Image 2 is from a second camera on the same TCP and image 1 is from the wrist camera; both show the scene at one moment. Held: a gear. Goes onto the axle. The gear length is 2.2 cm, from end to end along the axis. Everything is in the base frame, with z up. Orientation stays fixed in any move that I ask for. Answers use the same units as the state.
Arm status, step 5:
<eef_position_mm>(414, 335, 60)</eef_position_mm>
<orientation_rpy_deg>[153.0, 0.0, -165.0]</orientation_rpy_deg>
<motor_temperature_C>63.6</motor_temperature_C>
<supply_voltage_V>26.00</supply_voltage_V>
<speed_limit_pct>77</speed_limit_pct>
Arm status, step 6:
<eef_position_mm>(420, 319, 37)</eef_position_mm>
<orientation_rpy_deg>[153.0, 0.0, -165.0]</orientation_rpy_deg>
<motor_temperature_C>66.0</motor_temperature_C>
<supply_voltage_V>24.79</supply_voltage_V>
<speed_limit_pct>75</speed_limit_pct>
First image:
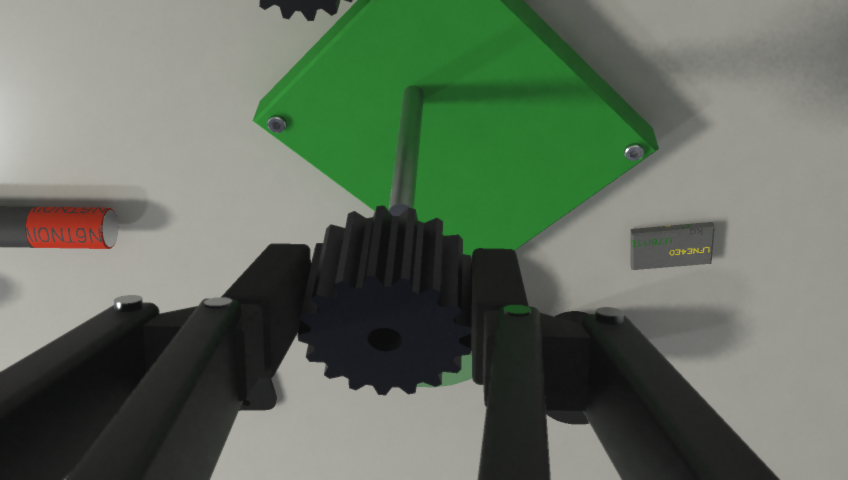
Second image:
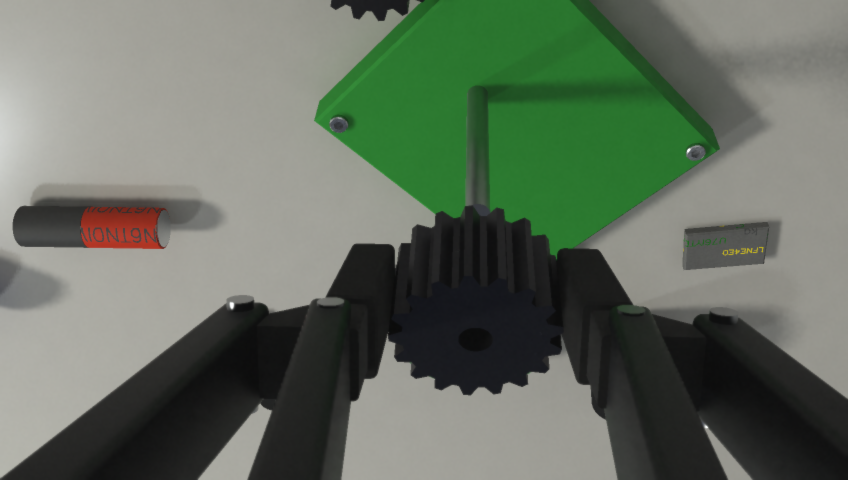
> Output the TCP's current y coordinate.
319
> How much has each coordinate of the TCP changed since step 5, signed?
(6, -16, -23)
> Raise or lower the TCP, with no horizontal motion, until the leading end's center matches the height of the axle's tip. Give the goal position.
(420, 319, 18)
